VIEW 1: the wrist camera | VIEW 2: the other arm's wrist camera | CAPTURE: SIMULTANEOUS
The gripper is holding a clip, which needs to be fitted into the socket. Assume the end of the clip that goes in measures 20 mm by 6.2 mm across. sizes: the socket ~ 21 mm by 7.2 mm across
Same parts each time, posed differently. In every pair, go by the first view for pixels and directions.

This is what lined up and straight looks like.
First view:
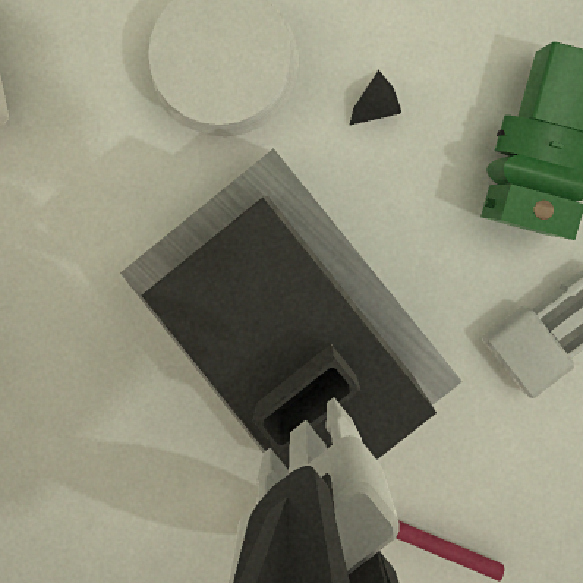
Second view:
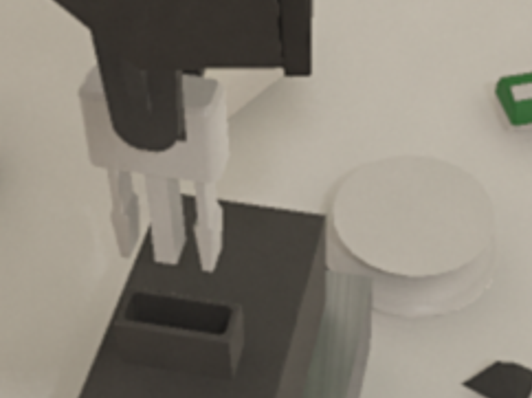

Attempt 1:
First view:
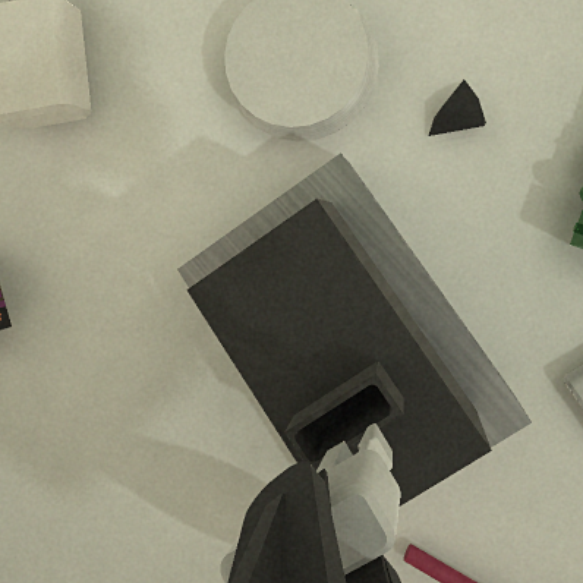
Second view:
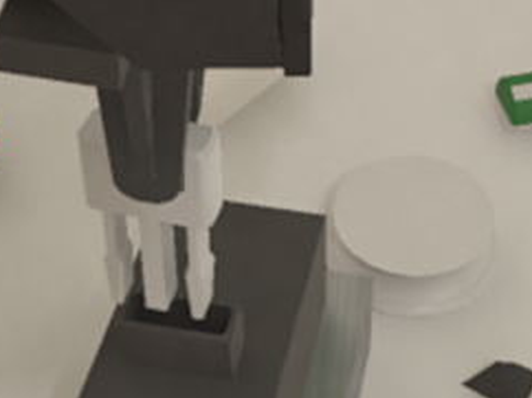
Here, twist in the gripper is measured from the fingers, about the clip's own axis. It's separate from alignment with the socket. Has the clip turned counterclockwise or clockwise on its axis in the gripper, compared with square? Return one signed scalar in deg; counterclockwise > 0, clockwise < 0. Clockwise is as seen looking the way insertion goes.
-6
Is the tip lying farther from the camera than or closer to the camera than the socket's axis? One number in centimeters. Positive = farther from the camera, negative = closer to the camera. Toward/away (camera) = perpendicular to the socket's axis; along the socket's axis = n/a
0.36
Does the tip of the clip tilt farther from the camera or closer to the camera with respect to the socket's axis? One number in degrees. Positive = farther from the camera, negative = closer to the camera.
3
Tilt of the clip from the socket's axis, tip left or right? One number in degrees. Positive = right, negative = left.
3
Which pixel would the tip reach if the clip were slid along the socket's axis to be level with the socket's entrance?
(348, 443)

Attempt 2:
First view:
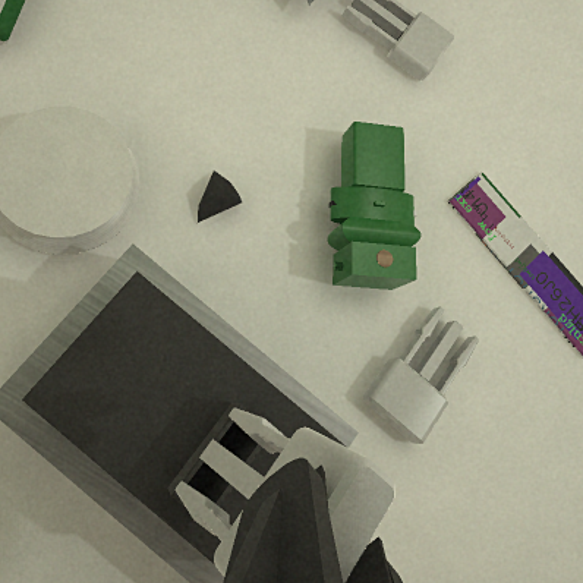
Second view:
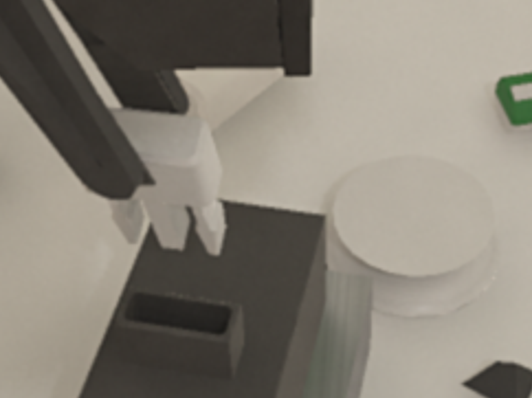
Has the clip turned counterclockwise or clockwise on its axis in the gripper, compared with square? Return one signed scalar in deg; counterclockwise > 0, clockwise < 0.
12
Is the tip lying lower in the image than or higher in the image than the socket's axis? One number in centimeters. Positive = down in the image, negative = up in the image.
-0.27
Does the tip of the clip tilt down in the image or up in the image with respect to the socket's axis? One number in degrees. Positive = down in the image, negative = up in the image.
-11
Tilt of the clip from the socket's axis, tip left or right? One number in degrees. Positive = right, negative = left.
-15
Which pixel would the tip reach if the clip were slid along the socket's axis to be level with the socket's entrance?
(205, 449)

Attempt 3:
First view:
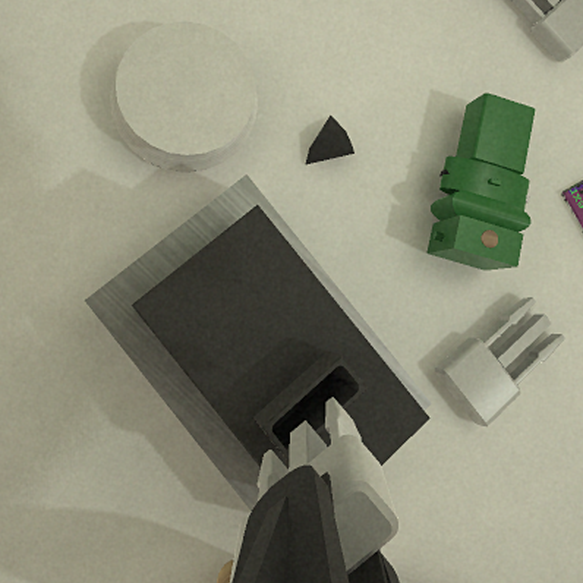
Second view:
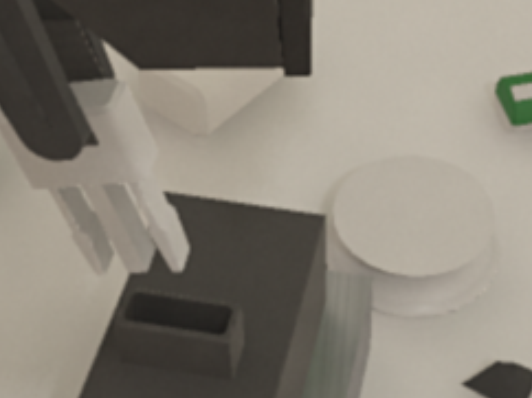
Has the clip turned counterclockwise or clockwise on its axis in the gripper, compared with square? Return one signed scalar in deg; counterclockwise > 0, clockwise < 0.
2
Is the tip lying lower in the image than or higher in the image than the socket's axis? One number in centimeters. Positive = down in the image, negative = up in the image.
0.35
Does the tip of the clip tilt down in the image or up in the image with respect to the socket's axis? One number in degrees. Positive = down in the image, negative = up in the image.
-10
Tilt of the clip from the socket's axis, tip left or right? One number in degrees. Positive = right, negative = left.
12
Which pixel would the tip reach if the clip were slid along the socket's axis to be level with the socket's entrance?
(293, 425)

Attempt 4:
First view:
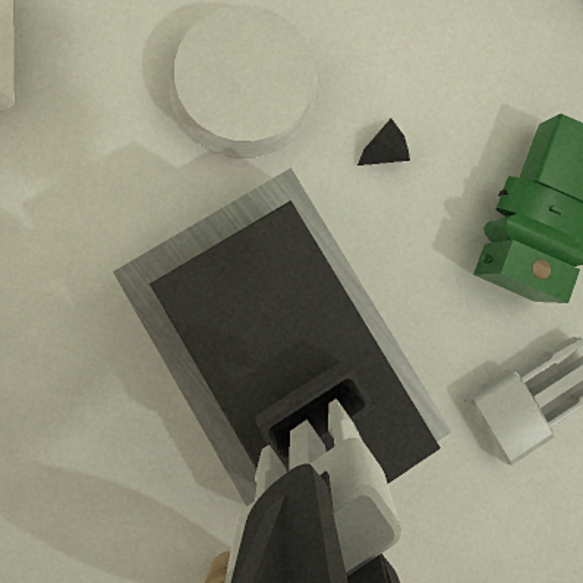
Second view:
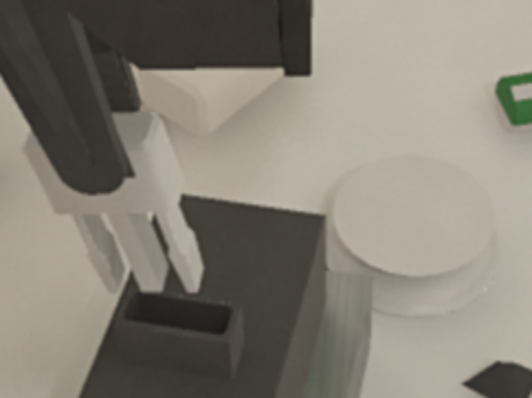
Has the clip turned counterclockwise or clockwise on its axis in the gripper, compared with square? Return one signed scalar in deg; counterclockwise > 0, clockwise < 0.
-4
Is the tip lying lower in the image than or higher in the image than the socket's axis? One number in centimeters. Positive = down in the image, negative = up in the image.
0.18
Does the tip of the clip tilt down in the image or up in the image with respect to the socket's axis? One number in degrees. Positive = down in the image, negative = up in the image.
-8
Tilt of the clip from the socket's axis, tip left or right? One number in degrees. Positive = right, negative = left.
7
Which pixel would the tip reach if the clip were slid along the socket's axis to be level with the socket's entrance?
(301, 427)
